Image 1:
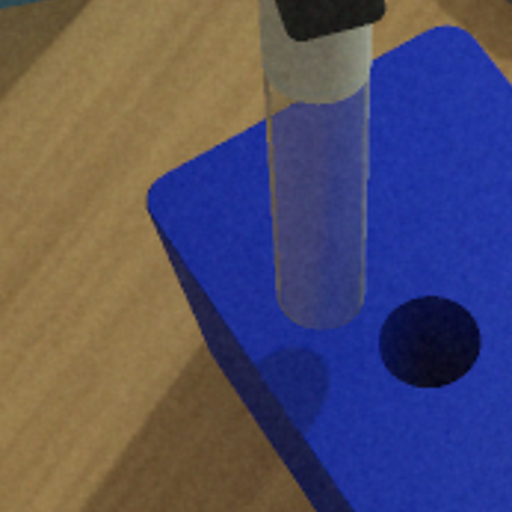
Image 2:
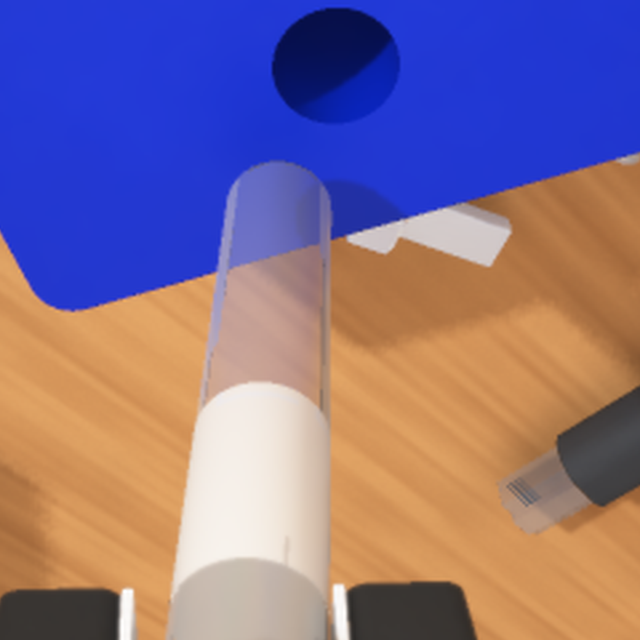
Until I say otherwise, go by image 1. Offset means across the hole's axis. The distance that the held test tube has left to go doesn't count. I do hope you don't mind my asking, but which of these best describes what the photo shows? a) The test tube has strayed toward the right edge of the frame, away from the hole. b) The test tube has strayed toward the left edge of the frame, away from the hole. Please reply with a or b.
b
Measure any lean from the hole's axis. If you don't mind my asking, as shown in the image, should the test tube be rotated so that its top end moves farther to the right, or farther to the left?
Its top end should move 8° farther to the left.
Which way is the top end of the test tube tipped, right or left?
It's tipped right.
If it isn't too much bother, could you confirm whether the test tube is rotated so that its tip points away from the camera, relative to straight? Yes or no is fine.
No
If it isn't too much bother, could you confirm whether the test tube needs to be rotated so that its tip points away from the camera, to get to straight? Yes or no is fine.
Yes
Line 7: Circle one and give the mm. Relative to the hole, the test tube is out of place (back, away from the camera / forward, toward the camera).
Back, away from the camera, 6 mm
